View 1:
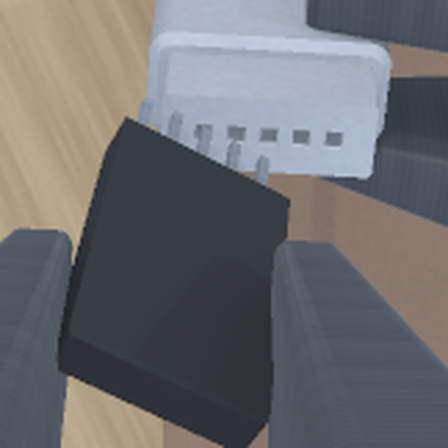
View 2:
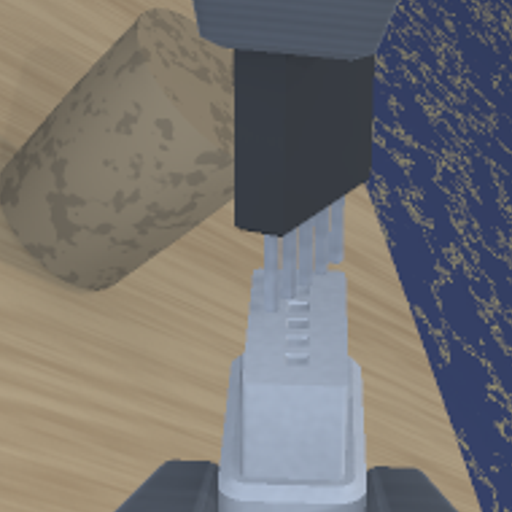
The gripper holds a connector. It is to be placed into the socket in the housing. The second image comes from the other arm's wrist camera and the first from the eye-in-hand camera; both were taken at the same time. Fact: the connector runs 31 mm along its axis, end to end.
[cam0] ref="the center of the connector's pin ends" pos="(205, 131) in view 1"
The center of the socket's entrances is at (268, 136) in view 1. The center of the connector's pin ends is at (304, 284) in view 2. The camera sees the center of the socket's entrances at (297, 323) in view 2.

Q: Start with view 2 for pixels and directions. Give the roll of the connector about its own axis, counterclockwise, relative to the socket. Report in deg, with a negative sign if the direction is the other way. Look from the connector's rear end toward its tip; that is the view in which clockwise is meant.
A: -25
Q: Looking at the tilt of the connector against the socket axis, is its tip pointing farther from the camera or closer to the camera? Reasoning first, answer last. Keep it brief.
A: Tip at (304, 284)
10 mm back along its center line: (306, 145)
If it were straight, that would be at (309, 148)
The difference has a component of 3.3 px farther from the camera
At about 5.14 px/mm, that's 3.3 / 5.14 = 0.6 mm
Its rear end leans asin(0.6 / 10) = 3° that way, so its tip points closer to the camera
Answer: Closer
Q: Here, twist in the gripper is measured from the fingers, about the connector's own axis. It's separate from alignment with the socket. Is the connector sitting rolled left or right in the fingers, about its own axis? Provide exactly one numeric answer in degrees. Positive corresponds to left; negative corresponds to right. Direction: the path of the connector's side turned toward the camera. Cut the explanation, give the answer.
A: 25
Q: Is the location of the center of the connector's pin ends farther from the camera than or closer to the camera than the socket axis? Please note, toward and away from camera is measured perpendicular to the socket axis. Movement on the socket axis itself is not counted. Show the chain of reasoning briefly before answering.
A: View 2: tip at (304, 284), socket at (297, 323)
View 1: tip at (205, 131), socket at (268, 136)
Let g be the gap along the axis, d the offset away from view 2's camera, and s the offset to the right in view 2
s ≈ 0.4 mm
In view 2 it looks 2.6 mm out along the axis: 0.89 g + 0.45 d = 2.6
In view 1 it looks -4.8 mm across the axis (right is positive): -1.0 d + 0.08 s = -4.8
Solving: g = 0.5 mm, d = 4.8 mm
Answer: Farther
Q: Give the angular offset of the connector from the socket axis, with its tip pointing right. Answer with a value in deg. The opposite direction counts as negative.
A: 1
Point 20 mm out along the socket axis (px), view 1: (269, 291)
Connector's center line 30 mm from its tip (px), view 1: (158, 389)
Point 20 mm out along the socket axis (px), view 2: (307, 28)
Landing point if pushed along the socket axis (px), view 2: (304, 291)
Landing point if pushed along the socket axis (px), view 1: (206, 128)
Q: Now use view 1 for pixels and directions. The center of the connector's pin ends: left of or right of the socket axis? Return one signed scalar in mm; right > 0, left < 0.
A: -4.9
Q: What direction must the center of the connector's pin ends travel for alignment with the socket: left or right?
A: Right
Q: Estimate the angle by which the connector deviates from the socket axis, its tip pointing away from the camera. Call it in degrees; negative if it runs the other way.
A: -1
